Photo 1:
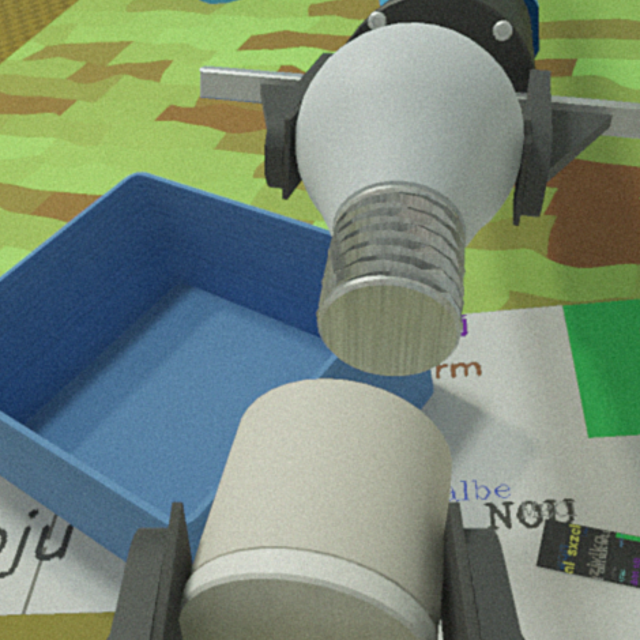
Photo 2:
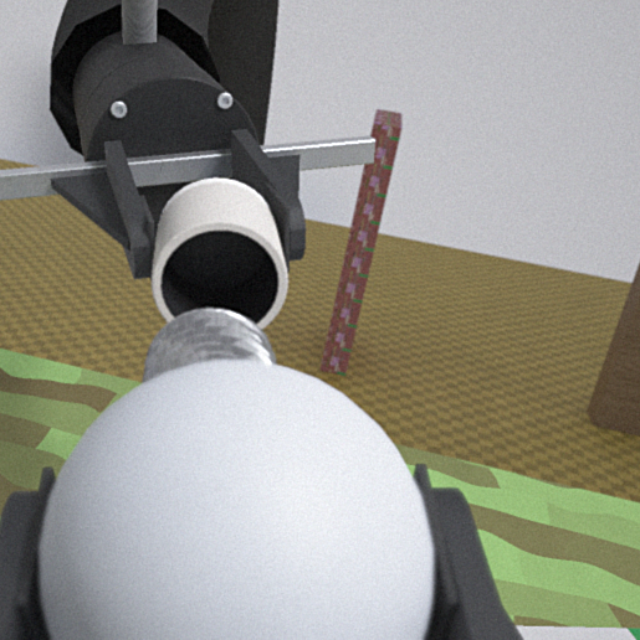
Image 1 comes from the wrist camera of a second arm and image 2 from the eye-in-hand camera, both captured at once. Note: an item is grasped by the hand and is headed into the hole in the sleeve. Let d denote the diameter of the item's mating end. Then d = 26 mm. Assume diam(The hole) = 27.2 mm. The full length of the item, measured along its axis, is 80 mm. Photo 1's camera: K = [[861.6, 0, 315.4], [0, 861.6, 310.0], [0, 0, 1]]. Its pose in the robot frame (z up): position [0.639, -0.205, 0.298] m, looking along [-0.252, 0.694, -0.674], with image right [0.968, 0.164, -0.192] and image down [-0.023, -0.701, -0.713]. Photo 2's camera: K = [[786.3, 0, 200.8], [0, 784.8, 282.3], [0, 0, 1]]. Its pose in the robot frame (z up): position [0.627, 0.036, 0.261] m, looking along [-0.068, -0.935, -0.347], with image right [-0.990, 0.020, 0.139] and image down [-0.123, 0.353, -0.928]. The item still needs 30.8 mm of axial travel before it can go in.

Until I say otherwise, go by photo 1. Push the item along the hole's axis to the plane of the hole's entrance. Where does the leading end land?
(363, 470)
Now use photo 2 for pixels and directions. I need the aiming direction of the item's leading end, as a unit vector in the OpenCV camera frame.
[-0.05, -0.32, 0.94]
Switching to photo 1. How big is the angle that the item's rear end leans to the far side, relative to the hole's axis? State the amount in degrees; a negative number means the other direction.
-6
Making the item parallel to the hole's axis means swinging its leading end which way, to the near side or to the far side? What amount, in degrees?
near side, 6 deg
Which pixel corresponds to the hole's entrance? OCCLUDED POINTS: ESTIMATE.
(343, 455)
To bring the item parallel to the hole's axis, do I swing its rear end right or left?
right
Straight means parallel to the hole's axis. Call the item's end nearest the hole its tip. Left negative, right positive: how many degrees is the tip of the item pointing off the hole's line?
3°
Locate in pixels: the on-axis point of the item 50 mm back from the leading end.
(406, 159)
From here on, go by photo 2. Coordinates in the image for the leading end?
(208, 366)
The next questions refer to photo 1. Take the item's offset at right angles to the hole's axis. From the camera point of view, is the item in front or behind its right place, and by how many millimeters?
Behind, 2.4 mm
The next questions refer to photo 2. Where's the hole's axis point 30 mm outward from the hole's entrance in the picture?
(224, 351)
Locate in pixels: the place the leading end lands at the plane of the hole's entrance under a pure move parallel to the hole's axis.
(206, 296)
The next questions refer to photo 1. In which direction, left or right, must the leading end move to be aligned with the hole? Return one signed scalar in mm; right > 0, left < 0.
-3.4
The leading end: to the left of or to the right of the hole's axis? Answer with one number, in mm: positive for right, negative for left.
3.4
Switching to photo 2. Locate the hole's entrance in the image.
(219, 284)
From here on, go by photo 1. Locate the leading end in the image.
(388, 333)
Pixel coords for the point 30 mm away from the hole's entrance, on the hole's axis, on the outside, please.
(370, 322)
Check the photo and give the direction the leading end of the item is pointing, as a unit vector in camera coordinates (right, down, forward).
[-0.13, 0.72, -0.68]
